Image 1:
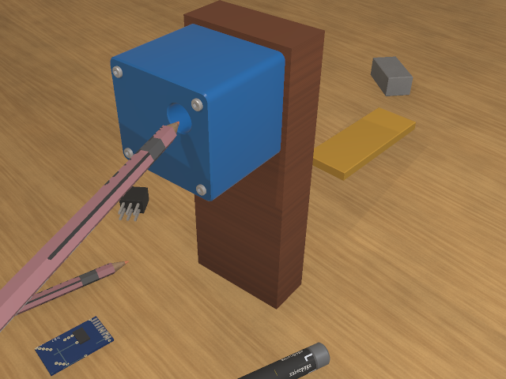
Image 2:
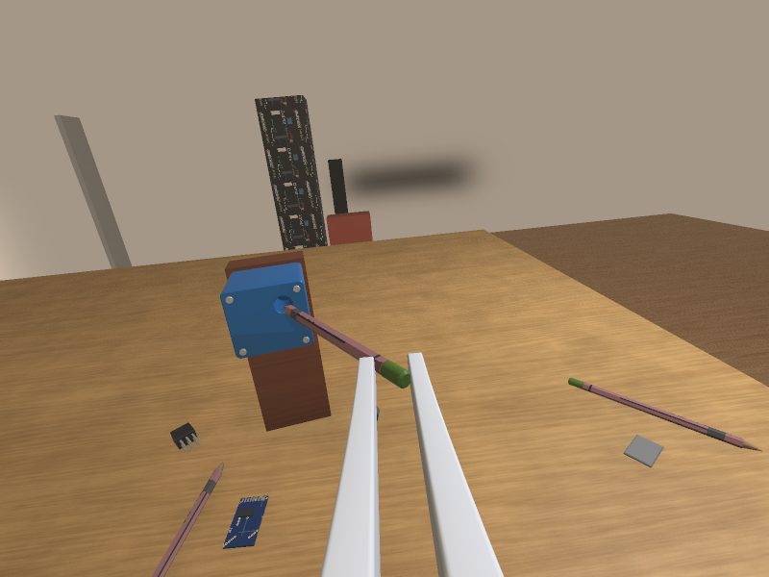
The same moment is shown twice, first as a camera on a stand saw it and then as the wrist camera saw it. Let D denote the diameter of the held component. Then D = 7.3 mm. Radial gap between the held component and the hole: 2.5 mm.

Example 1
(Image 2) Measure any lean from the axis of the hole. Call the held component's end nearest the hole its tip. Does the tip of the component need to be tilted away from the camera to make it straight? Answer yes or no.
no
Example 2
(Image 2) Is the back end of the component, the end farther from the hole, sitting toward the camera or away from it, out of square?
Toward the camera
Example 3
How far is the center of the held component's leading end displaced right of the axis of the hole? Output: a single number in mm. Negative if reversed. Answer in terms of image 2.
+0.2
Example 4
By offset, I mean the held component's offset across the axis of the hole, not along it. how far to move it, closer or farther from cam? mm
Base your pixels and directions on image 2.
closer, 1.4 mm
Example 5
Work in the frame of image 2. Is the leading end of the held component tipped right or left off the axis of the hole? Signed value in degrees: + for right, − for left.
-20
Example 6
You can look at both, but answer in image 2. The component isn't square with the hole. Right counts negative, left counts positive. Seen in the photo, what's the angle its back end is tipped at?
-20°
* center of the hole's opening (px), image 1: (179, 118)
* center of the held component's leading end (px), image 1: (178, 122)
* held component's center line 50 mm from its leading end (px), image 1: (118, 186)
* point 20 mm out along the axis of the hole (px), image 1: (141, 139)
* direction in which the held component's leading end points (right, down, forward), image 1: [0.28, -0.51, 0.81]
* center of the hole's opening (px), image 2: (283, 304)
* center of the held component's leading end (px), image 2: (283, 306)
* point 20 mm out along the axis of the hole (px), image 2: (283, 316)
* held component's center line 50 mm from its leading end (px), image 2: (313, 324)
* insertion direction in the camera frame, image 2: [-0.25, -0.33, 0.91]
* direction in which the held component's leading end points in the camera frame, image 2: [-0.57, -0.17, 0.80]
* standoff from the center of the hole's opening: 0.3 mm
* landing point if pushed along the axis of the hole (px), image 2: (283, 306)
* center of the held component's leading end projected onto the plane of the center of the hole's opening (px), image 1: (179, 121)
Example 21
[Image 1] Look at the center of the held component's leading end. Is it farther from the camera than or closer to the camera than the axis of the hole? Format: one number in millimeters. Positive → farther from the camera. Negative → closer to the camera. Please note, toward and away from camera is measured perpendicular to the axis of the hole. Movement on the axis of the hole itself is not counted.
+1.0
